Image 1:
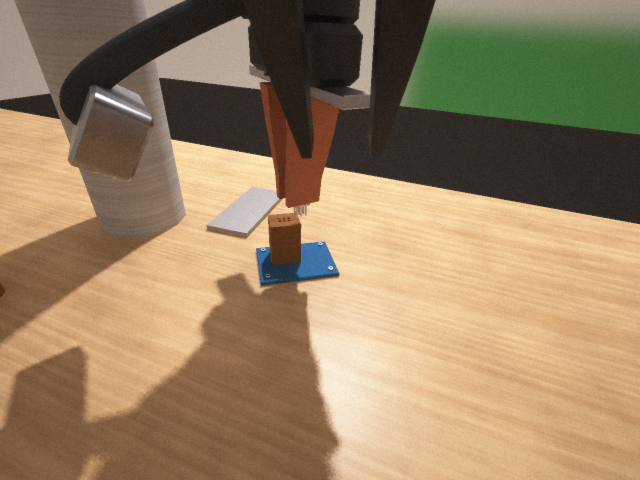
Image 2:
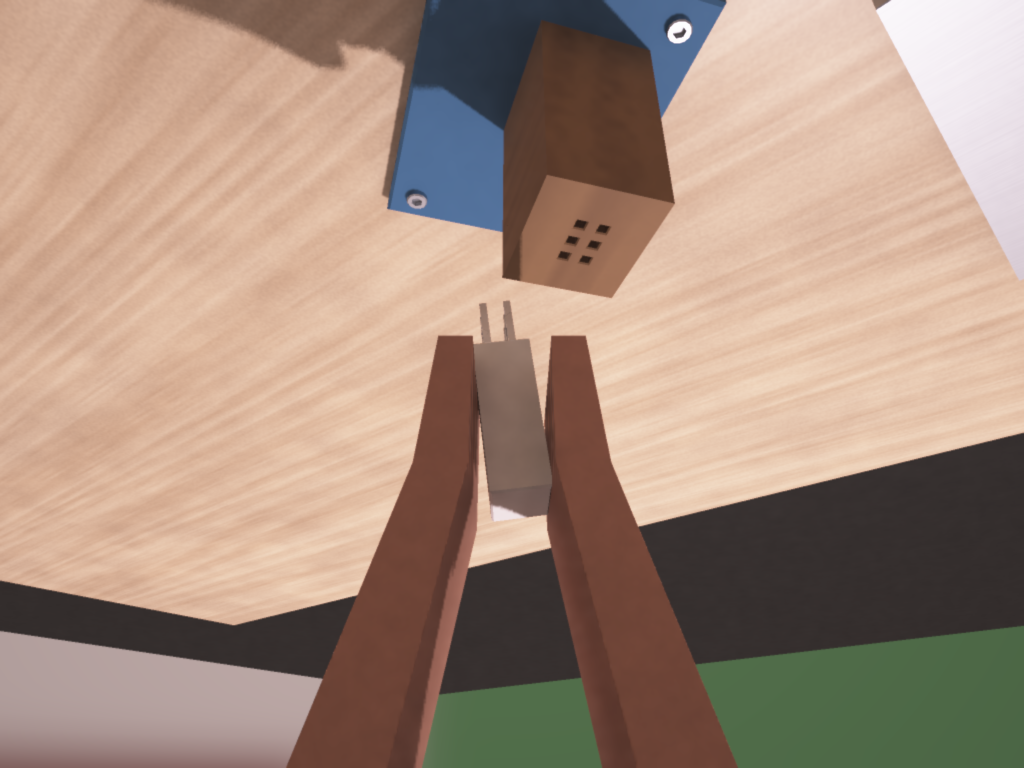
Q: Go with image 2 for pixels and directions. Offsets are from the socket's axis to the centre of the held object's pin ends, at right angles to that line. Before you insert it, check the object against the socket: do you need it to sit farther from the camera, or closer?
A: Closer
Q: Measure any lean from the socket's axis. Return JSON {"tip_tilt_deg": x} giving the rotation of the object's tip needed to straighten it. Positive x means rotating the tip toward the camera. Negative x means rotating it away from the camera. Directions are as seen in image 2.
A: {"tip_tilt_deg": -2.3}
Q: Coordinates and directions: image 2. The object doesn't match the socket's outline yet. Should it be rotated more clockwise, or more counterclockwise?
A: It should be rotated more clockwise.
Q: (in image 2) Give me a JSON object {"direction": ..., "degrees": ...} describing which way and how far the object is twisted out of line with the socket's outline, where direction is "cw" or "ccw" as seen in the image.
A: {"direction": "ccw", "degrees": 16.2}
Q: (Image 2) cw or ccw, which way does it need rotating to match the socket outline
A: cw
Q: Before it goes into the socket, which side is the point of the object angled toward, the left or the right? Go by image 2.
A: It's angled toward the left.
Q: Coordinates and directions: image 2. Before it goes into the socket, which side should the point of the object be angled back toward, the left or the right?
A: It should be angled back toward the right.
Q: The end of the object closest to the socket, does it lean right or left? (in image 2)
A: It leans left.
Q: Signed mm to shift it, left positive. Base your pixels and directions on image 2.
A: -13.5 mm
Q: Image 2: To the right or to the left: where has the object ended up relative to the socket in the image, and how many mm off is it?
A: To the left, 13.5 mm
